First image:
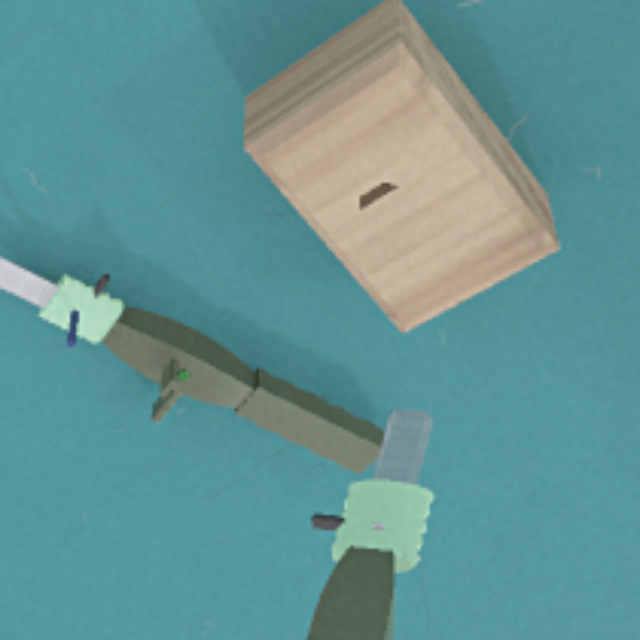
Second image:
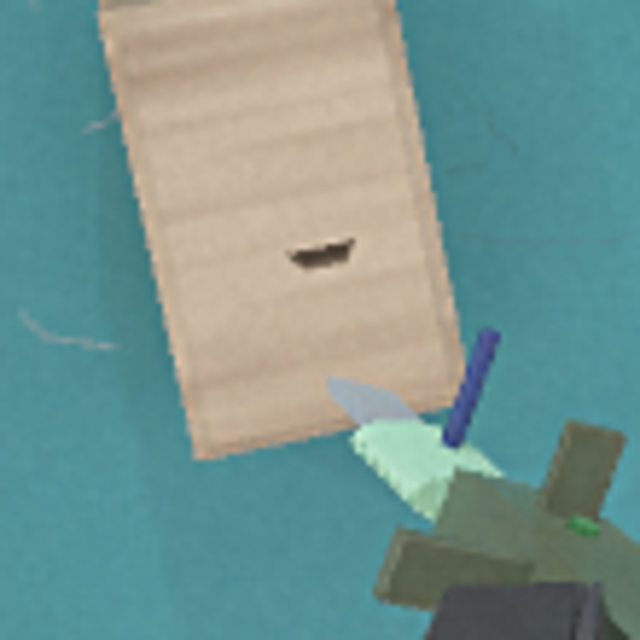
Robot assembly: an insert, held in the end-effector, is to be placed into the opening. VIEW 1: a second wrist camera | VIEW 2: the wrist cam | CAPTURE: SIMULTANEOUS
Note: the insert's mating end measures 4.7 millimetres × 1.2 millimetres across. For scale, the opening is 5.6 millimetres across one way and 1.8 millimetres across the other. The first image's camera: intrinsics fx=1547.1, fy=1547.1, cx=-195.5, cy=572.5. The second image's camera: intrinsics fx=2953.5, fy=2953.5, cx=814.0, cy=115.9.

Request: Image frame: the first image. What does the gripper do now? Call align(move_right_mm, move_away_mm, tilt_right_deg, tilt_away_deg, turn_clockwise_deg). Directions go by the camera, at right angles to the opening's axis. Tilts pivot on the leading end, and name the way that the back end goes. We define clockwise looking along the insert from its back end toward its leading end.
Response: align(-1.6, -3.1, 14, -4, -31)
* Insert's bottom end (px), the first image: [411, 413]
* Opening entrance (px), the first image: [375, 194]
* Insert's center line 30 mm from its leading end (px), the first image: [357, 616]
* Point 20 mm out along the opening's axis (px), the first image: [383, 282]
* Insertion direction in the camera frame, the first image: [0.20, -0.70, 0.68]
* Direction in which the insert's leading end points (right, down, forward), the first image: [0.39, -0.75, 0.53]
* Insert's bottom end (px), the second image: [354, 389]
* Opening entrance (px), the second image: [322, 257]
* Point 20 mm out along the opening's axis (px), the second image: [340, 335]
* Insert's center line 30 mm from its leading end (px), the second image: [523, 553]
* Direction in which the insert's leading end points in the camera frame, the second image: [-0.46, -0.23, 0.86]
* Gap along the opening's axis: 41.9 mm
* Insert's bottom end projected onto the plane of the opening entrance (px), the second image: [313, 216]
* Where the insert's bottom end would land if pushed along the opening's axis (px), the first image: [390, 211]
